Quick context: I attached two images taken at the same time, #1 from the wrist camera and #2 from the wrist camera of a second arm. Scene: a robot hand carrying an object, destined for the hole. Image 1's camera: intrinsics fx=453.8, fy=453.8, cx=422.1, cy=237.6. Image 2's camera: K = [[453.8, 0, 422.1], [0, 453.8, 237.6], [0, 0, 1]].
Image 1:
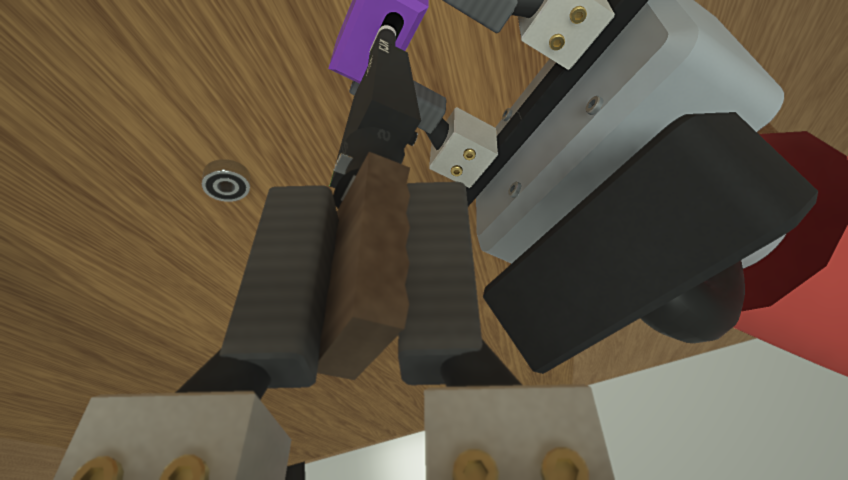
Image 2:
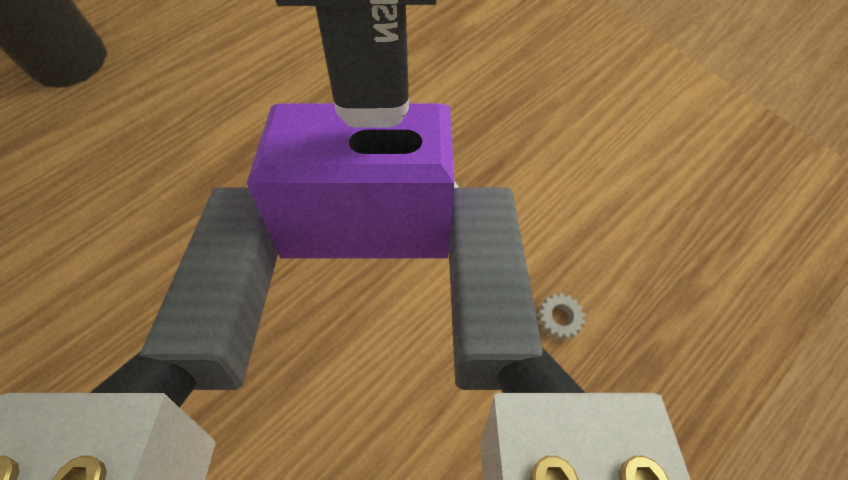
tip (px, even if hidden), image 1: [383, 40]
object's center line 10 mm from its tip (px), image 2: [365, 48]
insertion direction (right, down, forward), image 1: [0.01, -0.75, 0.66]
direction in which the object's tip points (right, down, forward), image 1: [-0.01, -0.76, 0.65]
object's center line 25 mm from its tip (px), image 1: [377, 96]

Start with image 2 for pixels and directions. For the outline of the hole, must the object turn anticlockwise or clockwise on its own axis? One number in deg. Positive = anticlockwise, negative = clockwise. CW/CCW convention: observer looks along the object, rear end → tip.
-1

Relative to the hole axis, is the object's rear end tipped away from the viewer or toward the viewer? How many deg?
1° toward

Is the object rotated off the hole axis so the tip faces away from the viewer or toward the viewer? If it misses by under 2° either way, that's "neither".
neither
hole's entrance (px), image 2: [385, 141]

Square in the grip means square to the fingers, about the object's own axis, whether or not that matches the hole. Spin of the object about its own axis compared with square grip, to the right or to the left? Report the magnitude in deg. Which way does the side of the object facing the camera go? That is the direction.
29° left
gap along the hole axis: 3.2 mm
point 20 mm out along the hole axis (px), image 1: [384, 71]
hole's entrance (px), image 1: [389, 31]

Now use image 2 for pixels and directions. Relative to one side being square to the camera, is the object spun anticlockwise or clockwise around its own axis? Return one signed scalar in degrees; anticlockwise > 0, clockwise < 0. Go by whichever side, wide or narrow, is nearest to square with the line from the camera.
-7
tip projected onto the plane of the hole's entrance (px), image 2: [375, 136]
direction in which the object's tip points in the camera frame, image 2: [0.00, 0.58, 0.81]

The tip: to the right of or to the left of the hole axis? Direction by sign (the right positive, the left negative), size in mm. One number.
-1.3

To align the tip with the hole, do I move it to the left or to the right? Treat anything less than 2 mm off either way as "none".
none
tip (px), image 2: [373, 118]
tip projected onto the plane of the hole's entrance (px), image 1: [383, 34]

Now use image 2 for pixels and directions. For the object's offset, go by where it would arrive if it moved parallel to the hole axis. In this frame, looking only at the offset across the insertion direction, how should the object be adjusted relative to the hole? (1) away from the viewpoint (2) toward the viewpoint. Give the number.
2

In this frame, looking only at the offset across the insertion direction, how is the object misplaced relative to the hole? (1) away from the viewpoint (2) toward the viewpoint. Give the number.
1

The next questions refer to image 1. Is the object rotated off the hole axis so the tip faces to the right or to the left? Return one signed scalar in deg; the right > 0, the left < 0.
-1
